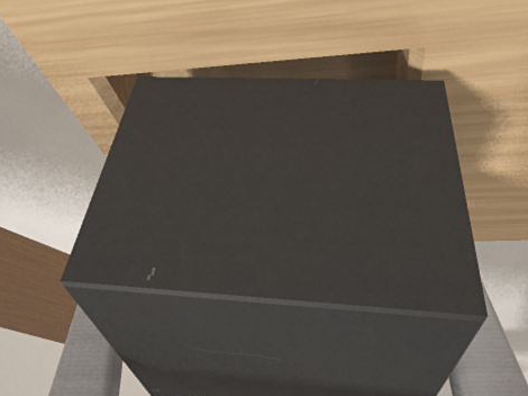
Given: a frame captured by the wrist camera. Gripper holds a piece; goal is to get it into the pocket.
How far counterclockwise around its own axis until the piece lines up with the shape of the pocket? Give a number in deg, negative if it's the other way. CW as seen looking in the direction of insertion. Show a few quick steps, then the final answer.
Across its leading end, its midline runs from (167, 164) to (418, 175)
Matched to the pocket, that would run from (169, 170) to (419, 168)
So it's rolled about 5° clockwise
Answer: 5
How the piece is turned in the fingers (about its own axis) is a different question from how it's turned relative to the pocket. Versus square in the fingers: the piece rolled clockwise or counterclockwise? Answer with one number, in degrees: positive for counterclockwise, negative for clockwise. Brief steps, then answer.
Across its leading end, its midline runs from (167, 164) to (418, 175)
Square in the fingers, that would run from (166, 162) to (417, 177)
So it's rolled about 1° counterclockwise
Answer: 1
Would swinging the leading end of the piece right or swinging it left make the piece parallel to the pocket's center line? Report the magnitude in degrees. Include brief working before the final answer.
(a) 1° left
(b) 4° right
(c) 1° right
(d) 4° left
Leading end at (288, 169)
30 mm back along its center line: (275, 311)
If it were straight, that would be at (287, 319)
The difference has a component of 12.0 px left
At about 5.9 px/mm, that's 12.0 / 5.9 = 2.0 mm
Its tail end leans asin(2.0 / 30) = 4° that way, so its leading end points right
Answer: d
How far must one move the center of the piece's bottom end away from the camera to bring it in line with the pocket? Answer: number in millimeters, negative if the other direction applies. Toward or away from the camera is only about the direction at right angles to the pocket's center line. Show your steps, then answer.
Leading end at (288, 169), pocket at (270, 154)
Gap along the axis ≈ 4.8 mm
Pushed straight in, it lands at (288, 149)
Its miss has a component of 4.6 px closer to the camera
Scale that way ≈ 2.52 px/mm
Offset = 4.6 / 2.52 = 1.8 mm
Answer: 1.8
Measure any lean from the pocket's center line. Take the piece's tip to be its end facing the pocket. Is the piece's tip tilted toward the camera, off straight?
No.
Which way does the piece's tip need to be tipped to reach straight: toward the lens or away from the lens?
Toward the lens, by 7°.
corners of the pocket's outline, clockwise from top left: (102, 83), (411, 56), (394, 206), (184, 213)
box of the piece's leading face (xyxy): [137, 74, 443, 241]
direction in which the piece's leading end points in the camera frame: [0.13, -0.75, 0.65]
